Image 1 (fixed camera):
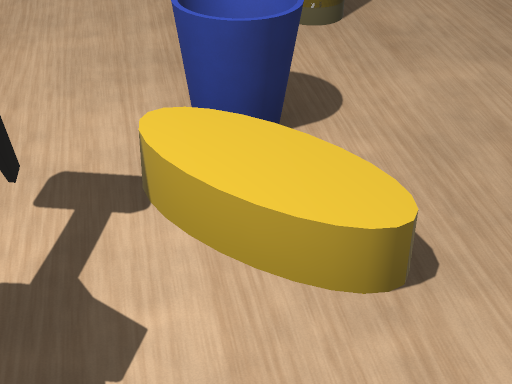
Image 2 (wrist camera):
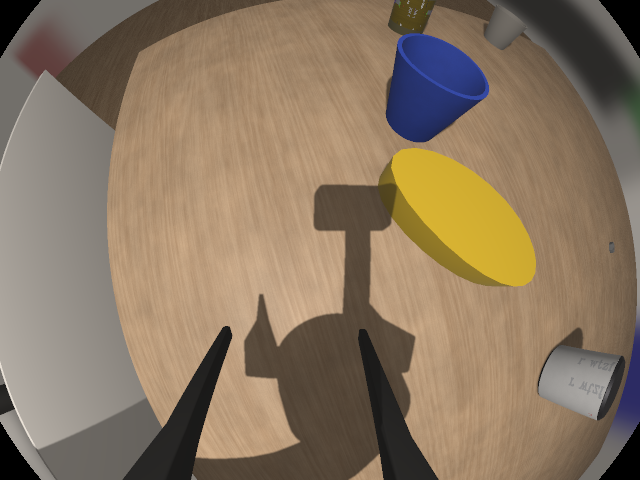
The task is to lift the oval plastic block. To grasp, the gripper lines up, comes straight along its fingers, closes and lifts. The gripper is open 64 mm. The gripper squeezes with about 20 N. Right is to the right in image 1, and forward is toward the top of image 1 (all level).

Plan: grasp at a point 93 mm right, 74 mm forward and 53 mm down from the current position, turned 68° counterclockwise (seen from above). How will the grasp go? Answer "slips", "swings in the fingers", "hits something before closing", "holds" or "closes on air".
hits something before closing
